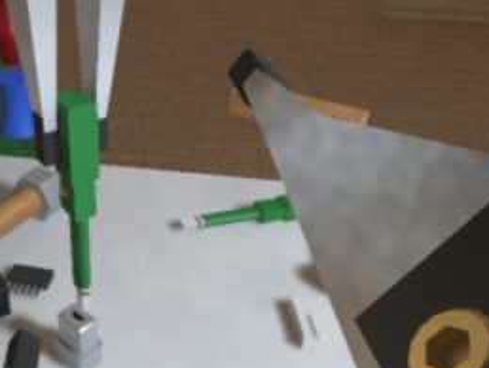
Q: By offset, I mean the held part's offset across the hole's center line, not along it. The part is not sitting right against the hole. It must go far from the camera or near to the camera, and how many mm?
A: Far from the camera, by 5 mm.

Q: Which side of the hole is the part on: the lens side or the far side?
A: the lens side

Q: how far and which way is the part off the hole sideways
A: 3 mm right
